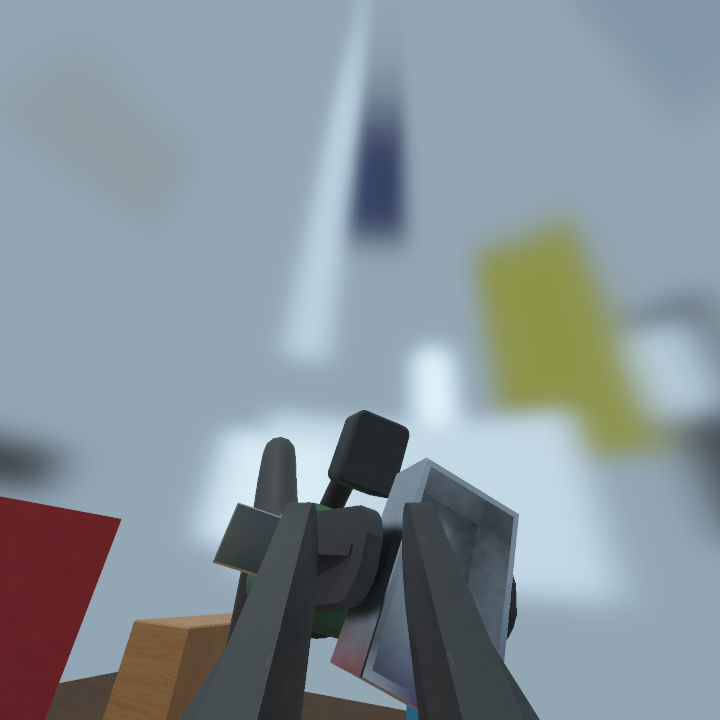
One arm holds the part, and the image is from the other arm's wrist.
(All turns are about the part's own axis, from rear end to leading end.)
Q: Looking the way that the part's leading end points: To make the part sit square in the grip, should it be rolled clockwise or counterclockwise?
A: Clockwise
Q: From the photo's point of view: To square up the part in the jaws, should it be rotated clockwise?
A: No
